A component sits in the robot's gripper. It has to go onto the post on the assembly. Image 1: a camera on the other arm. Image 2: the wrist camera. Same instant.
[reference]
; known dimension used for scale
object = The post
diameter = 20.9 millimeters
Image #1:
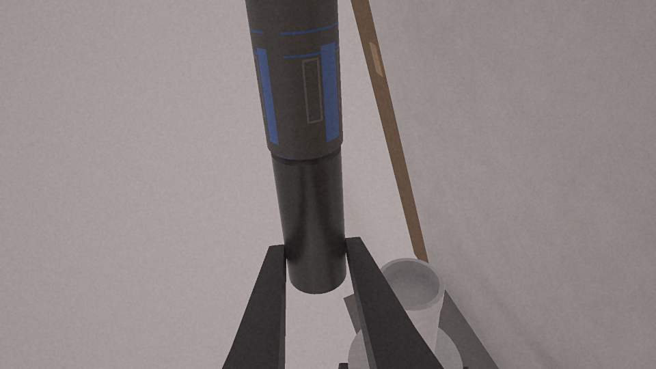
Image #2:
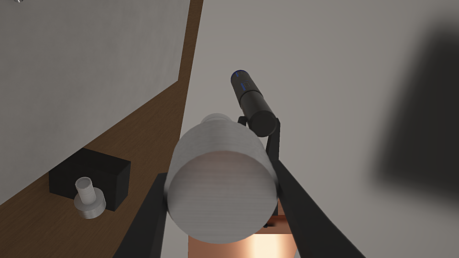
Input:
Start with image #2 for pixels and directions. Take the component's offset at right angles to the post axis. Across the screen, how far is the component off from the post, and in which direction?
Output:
32.1 mm to the left
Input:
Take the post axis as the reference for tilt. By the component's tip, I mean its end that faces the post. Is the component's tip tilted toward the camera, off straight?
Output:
No.
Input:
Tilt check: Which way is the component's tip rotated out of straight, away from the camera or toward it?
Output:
The tip is rotated 3° away from the camera.
